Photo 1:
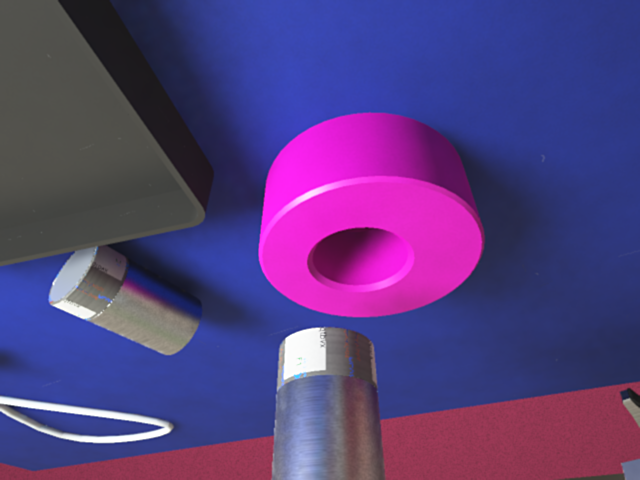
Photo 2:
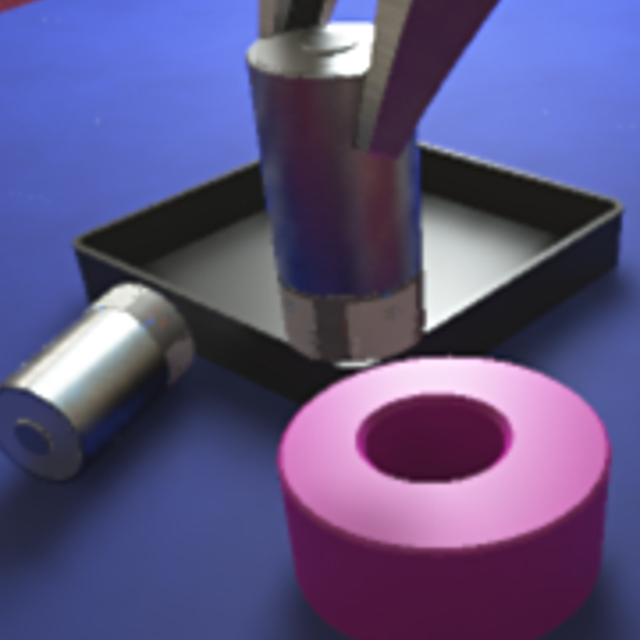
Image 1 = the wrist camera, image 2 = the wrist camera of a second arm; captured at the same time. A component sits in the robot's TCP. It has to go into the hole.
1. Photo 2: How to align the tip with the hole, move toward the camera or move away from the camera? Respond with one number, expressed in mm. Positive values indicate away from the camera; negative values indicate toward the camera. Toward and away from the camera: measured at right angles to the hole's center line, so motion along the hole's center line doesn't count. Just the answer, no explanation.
-4.9
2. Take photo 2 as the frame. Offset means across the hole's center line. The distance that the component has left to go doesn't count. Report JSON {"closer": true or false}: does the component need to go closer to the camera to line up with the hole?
{"closer": true}
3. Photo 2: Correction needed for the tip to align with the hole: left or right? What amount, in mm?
17.1 mm right
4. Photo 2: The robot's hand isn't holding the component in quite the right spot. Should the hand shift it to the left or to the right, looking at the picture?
It should shift it to the right.
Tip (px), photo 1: [326, 349]
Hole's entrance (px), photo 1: [360, 262]
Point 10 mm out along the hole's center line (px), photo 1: [362, 285]
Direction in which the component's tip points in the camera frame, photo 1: [-0.01, -0.77, 0.64]
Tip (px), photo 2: [356, 327]
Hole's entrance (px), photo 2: [434, 436]
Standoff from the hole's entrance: 28.8 mm
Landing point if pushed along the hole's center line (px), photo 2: [365, 429]
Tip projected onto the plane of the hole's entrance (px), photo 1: [325, 281]
